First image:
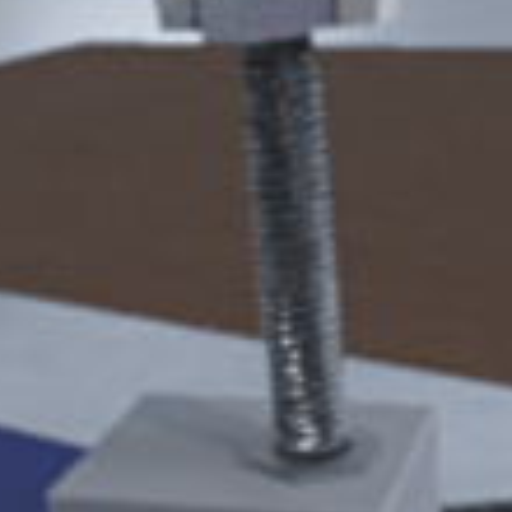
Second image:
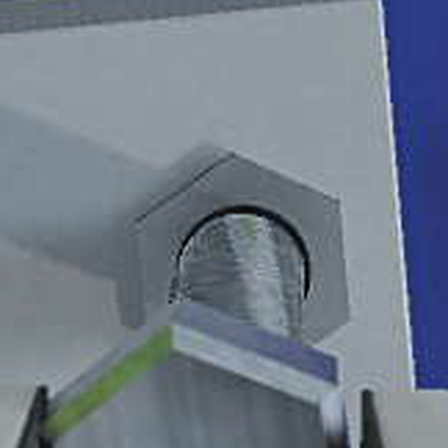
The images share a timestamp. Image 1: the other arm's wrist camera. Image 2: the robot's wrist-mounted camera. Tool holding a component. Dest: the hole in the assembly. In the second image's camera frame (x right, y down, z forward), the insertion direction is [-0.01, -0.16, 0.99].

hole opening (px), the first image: [312, 446]
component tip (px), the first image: [311, 438]
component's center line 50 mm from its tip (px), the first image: [290, 203]
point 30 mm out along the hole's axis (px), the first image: [305, 309]
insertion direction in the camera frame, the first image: [0.10, 0.92, 0.39]
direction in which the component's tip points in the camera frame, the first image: [0.13, 0.92, 0.37]
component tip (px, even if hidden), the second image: [241, 274]
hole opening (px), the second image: [243, 272]
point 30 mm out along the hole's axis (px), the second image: [243, 325]
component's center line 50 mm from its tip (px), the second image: [223, 369]
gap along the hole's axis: 2 mm
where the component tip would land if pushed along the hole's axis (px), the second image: [241, 272]
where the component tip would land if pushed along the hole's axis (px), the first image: [311, 446]

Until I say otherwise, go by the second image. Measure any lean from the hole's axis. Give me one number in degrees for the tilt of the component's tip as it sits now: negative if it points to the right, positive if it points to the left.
-2°

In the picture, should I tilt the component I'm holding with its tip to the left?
Yes
